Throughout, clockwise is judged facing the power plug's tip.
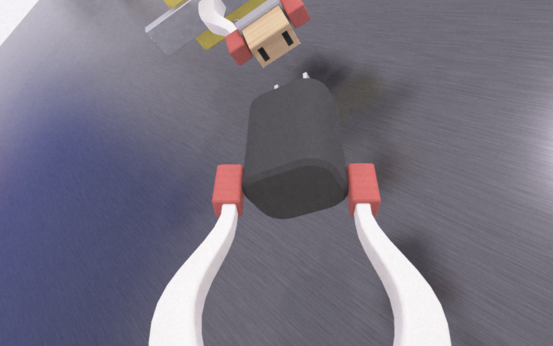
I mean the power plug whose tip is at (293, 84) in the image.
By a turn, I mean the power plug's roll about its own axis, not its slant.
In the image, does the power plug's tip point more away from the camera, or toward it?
away
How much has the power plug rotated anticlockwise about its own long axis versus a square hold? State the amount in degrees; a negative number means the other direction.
-26.2
